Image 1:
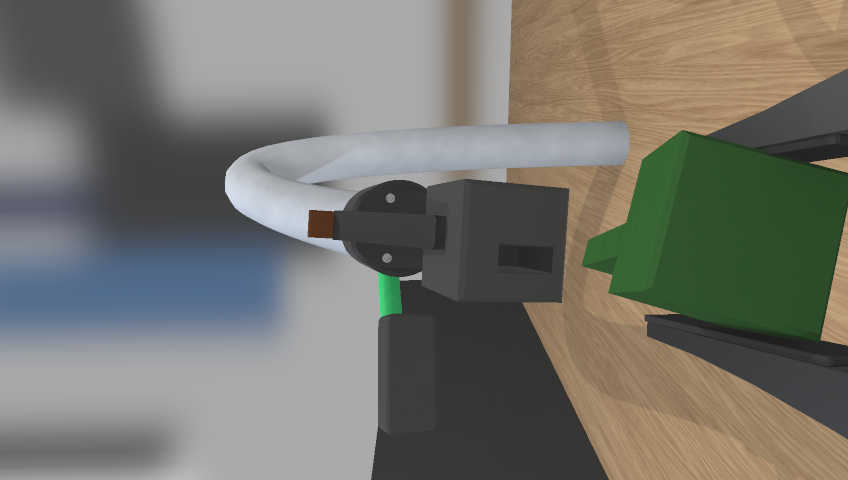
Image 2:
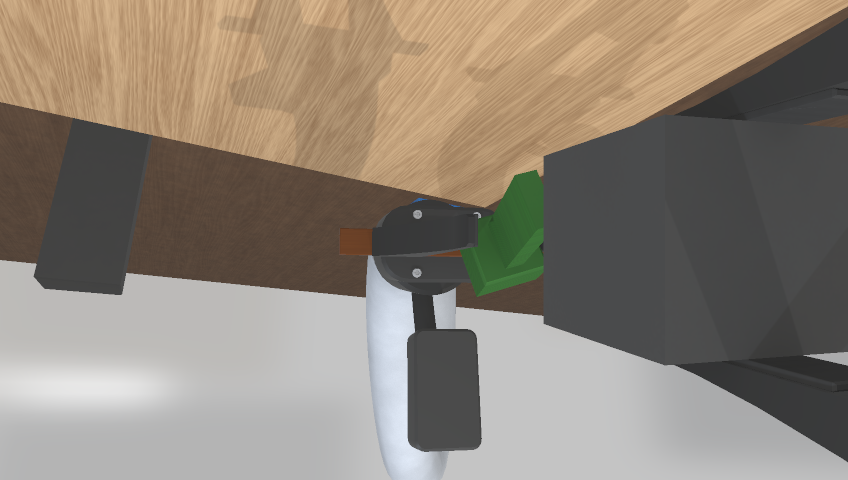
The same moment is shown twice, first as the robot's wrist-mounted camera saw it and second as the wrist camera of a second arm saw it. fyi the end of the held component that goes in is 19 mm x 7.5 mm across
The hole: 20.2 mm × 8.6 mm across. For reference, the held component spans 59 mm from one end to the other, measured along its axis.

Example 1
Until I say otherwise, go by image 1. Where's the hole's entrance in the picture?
(526, 259)
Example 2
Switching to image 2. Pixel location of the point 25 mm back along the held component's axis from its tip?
(516, 228)
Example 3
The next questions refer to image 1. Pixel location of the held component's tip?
(619, 262)
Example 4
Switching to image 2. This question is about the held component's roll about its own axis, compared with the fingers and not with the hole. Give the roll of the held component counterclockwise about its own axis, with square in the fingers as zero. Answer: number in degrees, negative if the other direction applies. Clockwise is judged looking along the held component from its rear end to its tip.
-15
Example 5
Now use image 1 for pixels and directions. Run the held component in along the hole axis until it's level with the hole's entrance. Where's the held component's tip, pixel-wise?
(550, 254)
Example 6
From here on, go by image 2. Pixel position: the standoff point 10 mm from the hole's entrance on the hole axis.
(572, 225)
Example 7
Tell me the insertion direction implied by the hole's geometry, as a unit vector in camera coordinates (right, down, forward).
[0.25, 0.00, -0.97]
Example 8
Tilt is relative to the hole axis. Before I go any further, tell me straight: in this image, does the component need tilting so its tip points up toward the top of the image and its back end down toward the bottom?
No
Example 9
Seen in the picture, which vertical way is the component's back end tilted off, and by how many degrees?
Down, 21°
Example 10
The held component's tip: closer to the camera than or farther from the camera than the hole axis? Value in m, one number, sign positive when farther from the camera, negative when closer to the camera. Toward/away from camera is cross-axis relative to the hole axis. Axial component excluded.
0.0032
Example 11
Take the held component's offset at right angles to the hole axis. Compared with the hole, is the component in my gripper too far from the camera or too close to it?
It's too far from the camera.
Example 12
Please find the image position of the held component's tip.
(537, 198)
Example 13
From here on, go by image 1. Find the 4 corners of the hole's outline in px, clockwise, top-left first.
(500, 244), (554, 247), (552, 273), (498, 271)
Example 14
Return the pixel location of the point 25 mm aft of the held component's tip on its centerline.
(658, 253)
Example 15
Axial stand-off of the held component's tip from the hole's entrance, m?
0.0341 m
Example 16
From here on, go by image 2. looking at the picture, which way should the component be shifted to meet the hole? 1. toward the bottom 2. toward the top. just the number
1
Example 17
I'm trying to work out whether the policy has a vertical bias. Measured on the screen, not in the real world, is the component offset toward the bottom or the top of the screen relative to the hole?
Top
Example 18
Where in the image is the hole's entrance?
(595, 224)
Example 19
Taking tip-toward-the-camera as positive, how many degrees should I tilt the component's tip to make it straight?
-6 degrees
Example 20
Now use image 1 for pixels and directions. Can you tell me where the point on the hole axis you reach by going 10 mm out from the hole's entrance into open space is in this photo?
(542, 261)
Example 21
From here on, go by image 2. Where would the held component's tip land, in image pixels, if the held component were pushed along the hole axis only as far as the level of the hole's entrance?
(602, 187)
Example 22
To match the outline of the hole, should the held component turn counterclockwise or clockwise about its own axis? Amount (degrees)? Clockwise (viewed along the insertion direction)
14° counterclockwise
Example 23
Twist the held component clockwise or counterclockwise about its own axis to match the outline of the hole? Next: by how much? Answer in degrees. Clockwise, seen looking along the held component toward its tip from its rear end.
14° counterclockwise
